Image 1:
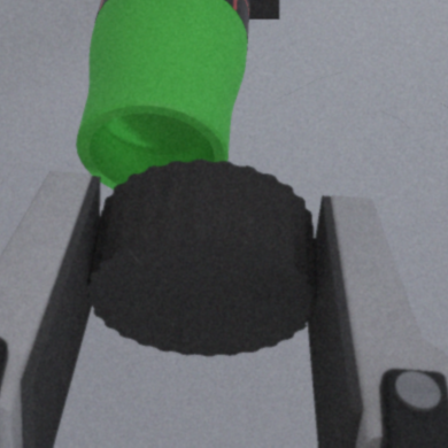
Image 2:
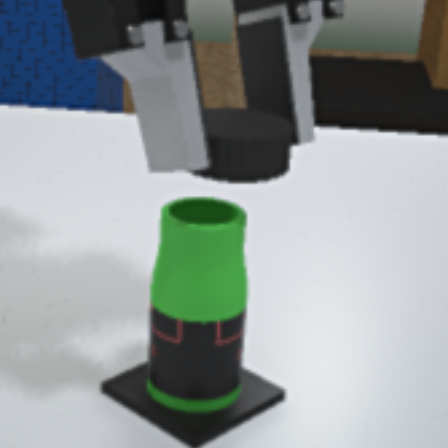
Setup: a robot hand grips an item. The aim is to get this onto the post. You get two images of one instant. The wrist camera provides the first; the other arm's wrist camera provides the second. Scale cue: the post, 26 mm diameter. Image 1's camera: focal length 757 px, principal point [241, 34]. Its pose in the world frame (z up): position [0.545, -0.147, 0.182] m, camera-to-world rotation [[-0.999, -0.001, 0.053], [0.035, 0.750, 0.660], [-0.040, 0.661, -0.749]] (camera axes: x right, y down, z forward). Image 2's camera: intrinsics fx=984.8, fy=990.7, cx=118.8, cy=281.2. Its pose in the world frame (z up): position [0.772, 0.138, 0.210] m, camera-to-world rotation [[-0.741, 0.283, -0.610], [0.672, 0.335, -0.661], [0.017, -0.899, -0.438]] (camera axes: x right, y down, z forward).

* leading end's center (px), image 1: [207, 227]
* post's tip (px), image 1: [152, 155]
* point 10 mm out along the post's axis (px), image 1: [144, 204]
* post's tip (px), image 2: [203, 211]
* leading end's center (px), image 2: [233, 164]
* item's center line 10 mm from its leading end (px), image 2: [235, 132]
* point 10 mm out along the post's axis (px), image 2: [205, 180]
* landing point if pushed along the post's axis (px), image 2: [230, 204]
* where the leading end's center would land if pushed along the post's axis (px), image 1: [212, 162]

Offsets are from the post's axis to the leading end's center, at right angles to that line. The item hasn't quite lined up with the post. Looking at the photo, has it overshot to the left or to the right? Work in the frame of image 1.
It has overshot to the right.

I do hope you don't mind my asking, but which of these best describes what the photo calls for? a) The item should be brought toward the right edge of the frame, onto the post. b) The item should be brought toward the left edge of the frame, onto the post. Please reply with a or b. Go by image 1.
b

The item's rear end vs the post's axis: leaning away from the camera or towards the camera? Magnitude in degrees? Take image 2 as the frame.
away, 1 degree
